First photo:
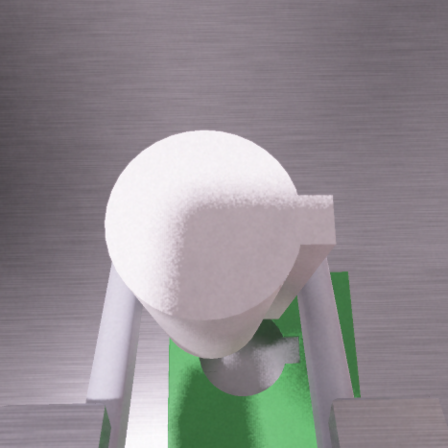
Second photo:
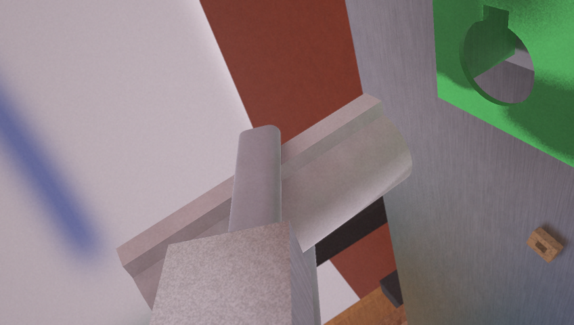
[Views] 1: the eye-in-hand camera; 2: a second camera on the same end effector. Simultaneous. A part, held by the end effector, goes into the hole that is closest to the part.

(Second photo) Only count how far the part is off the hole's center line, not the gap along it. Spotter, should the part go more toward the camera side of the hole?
Yes
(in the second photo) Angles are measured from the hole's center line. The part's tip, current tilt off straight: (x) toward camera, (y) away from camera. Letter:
y
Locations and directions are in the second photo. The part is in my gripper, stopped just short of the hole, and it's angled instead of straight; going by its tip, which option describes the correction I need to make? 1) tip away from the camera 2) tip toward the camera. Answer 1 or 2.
2
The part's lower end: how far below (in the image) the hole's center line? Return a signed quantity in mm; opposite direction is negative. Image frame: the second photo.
3.4
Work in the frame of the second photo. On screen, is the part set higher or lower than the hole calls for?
lower
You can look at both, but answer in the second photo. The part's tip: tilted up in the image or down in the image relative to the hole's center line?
up
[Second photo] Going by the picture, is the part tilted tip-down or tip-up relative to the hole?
tip-up
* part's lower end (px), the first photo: (211, 306)
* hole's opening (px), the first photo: (242, 350)
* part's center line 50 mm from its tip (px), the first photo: (208, 270)
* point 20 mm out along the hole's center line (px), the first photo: (243, 339)
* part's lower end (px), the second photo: (380, 143)
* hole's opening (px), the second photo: (493, 65)
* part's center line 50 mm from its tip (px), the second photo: (256, 227)
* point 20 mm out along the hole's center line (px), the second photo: (446, 92)
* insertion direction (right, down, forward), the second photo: [0.85, -0.49, 0.19]
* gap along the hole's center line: 44.0 mm
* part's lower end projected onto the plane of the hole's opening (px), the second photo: (481, 83)
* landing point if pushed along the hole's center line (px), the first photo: (215, 337)
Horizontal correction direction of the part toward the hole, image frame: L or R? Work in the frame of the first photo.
R
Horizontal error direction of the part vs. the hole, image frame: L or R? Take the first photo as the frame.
L
